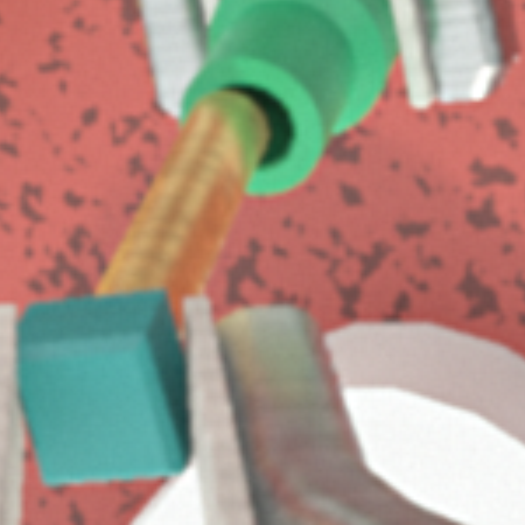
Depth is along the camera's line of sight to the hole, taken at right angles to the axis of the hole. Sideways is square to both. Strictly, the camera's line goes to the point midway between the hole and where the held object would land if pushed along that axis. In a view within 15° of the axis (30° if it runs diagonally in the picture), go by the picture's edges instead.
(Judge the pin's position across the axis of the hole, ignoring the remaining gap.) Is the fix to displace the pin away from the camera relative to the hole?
No

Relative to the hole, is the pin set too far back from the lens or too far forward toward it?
Too far back from the lens, 0.6 mm.

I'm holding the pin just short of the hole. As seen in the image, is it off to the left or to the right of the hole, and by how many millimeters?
To the left, 1.0 mm

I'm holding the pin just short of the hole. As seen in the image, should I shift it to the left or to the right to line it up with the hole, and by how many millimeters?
To the right, 1.0 mm

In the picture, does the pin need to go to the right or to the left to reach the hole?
It needs to go to the right.

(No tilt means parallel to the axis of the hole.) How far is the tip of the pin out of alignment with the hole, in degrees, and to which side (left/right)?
3 degrees, left

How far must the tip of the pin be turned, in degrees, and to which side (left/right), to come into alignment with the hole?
3 degrees, right

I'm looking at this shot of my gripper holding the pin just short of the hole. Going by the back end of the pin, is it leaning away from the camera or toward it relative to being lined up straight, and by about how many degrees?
Toward the camera, 3°

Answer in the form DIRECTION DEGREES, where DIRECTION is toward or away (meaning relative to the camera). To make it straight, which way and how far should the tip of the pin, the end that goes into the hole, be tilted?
toward 3
